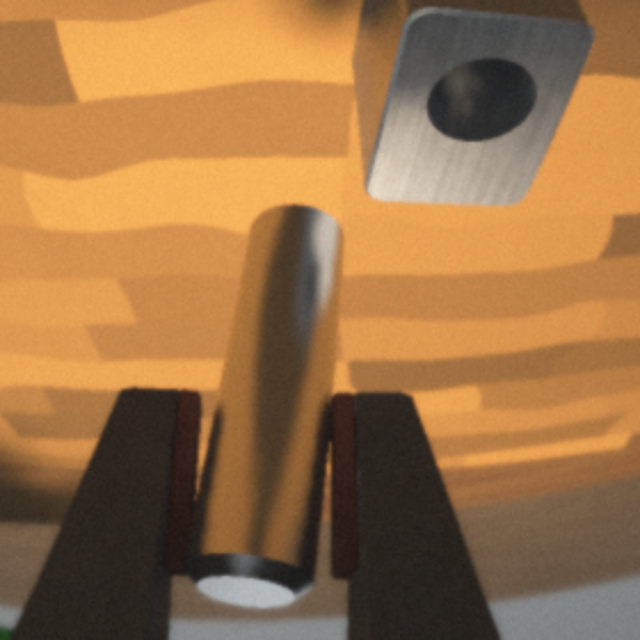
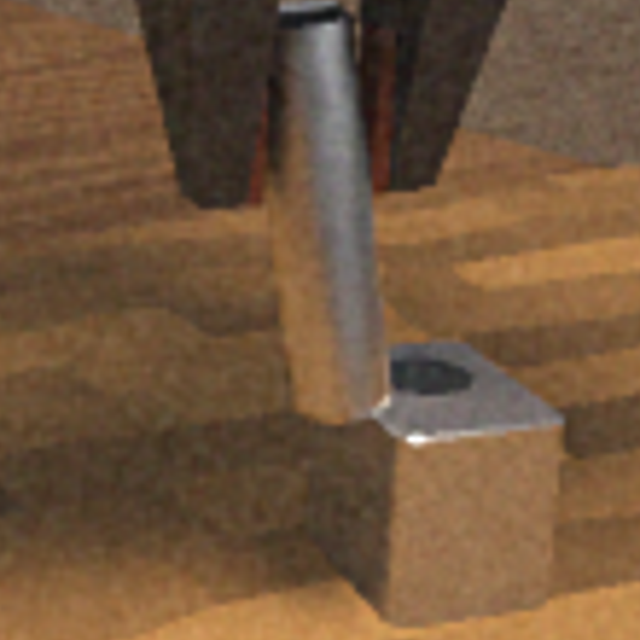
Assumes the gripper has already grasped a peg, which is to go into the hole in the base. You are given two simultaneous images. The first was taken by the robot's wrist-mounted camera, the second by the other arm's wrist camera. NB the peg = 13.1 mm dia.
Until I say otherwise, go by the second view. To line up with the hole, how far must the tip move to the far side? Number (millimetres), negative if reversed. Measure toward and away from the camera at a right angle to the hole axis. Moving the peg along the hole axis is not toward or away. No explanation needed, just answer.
+28

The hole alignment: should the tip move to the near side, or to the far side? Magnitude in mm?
far side, 28 mm

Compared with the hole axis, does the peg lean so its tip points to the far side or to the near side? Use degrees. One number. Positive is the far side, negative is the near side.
-3

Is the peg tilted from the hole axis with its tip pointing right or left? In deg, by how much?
right, 8°

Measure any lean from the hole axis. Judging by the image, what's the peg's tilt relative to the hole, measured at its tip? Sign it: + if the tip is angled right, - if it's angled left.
8°
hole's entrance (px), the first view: (482, 102)
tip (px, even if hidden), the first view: (297, 229)
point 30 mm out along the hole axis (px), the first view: (530, 304)
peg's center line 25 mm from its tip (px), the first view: (277, 380)
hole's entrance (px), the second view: (423, 376)
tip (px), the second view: (342, 411)
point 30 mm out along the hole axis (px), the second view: (436, 168)
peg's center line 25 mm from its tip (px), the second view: (321, 218)
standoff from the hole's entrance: 5 mm
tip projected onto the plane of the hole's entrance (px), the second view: (340, 449)
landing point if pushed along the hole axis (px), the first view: (297, 200)
